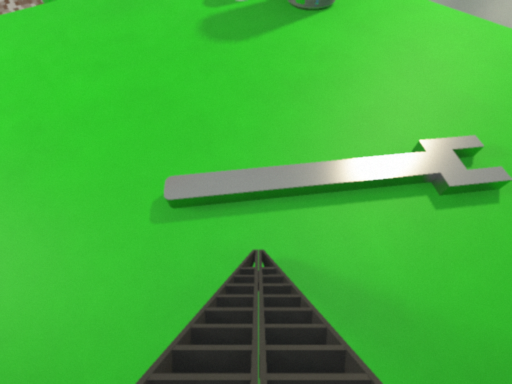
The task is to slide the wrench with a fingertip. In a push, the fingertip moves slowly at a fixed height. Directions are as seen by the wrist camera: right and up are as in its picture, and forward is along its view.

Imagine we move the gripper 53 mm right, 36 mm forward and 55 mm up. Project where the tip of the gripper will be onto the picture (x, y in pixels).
[332, 164]

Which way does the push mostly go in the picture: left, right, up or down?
up

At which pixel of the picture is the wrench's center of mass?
[347, 174]

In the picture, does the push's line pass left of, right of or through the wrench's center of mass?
Left of it

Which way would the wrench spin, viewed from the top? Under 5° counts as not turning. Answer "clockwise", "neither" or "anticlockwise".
clockwise
